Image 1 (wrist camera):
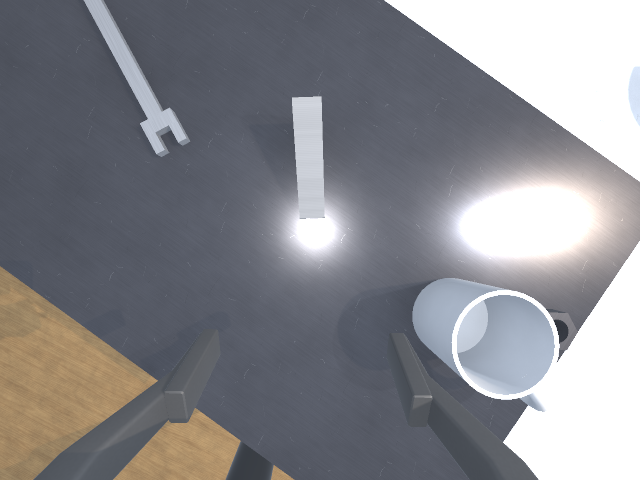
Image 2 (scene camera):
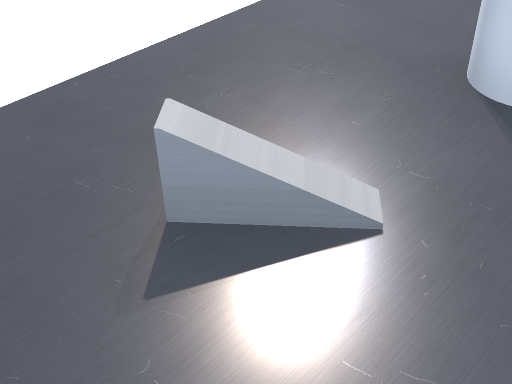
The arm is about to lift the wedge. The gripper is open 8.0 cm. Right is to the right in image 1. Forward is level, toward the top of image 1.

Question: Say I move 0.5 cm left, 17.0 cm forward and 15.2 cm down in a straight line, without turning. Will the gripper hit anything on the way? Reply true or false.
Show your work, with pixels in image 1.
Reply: Path of the gripper's tip: (303, 343) to (305, 126)
Height above the table: 12.6 cm to -2.6 cm
After 18.6 cm, a finger hits the table at (354, 156).
Answer: true
